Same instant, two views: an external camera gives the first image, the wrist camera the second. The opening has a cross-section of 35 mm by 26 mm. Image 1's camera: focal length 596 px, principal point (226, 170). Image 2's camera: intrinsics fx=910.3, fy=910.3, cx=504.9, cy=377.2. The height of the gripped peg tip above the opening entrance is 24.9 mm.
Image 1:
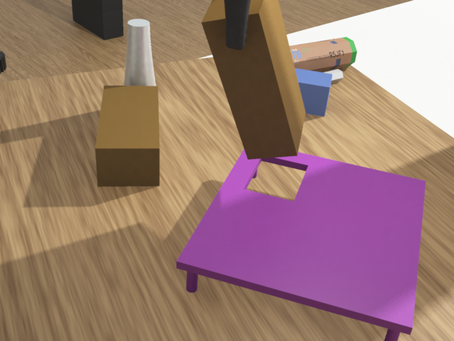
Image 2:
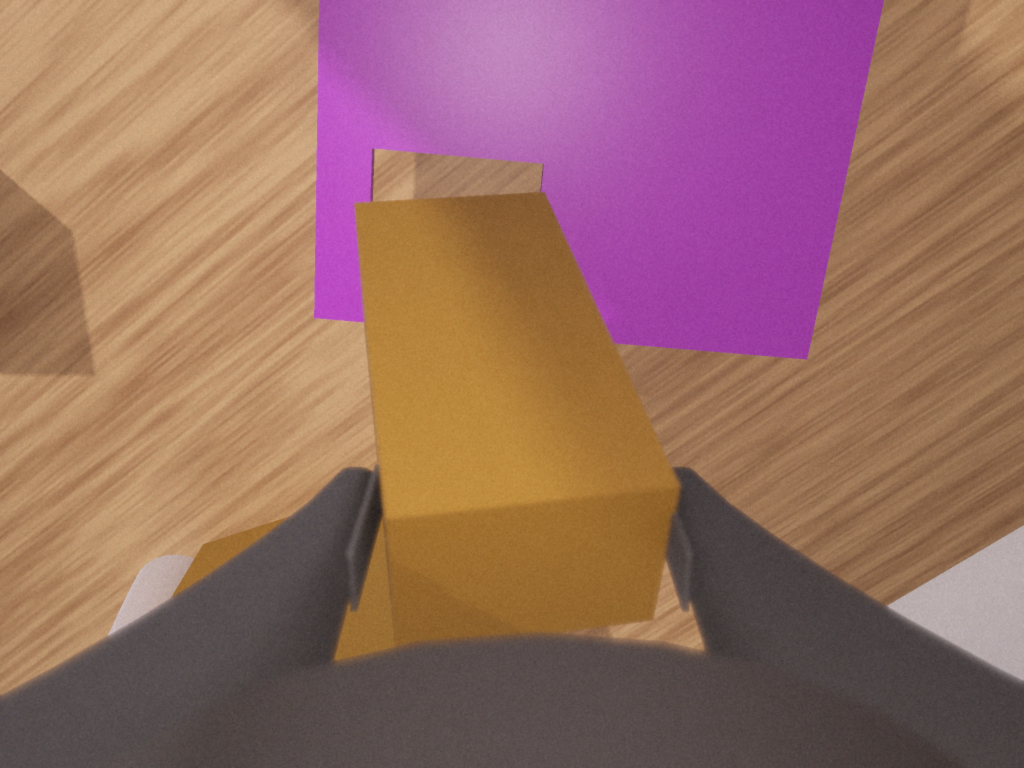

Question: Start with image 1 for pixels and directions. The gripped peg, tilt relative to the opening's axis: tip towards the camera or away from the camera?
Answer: Away
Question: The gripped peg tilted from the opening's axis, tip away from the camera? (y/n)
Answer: Yes
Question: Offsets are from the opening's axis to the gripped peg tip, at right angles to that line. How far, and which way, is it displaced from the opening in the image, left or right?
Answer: 3 mm left
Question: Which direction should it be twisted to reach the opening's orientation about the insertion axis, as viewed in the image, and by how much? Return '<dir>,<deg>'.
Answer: clockwise,5
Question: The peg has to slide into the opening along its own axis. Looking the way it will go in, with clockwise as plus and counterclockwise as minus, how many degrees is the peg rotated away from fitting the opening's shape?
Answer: -5°
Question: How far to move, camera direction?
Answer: 1 mm away from the camera.
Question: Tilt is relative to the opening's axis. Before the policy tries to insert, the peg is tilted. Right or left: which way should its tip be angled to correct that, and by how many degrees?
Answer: Left, 19 degrees
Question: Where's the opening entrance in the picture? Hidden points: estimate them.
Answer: (277, 176)
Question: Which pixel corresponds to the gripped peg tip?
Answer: (277, 135)
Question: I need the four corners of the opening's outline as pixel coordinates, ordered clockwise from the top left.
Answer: (262, 154), (308, 165), (293, 201), (243, 188)
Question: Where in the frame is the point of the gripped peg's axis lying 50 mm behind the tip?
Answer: (252, 49)
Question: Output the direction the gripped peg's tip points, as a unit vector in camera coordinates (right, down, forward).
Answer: [0.28, 0.74, 0.62]
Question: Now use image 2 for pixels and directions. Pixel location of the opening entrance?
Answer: (453, 219)
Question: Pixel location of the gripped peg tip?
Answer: (451, 258)
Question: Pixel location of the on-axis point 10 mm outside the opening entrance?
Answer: (451, 228)
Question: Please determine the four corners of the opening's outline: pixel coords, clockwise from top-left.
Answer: (372, 148), (543, 163), (531, 287), (367, 273)
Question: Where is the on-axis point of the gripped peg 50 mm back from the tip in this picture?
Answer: (497, 438)
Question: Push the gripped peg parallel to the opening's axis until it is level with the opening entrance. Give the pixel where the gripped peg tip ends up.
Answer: (458, 231)
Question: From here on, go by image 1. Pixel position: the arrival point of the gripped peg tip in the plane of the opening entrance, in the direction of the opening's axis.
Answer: (272, 176)
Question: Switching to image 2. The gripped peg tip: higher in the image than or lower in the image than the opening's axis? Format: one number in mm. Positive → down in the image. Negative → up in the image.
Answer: 3
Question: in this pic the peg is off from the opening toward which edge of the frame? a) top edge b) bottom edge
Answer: b
